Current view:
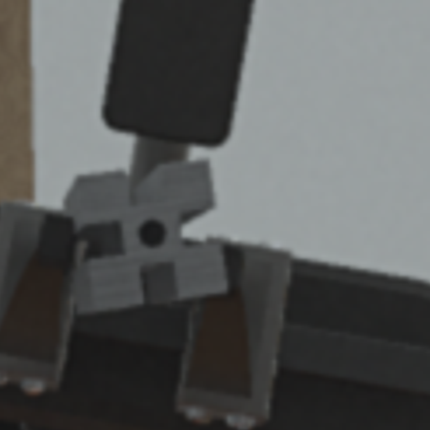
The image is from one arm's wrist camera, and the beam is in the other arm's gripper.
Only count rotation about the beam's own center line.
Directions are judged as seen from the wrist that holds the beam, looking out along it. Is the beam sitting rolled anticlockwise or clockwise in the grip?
Clockwise
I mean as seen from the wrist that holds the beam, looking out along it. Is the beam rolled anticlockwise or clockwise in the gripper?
Clockwise
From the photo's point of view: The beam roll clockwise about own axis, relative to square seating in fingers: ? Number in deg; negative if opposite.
-17.8
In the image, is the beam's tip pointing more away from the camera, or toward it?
Toward
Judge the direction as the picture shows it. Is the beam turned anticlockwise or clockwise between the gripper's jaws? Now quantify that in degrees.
17.8° anticlockwise
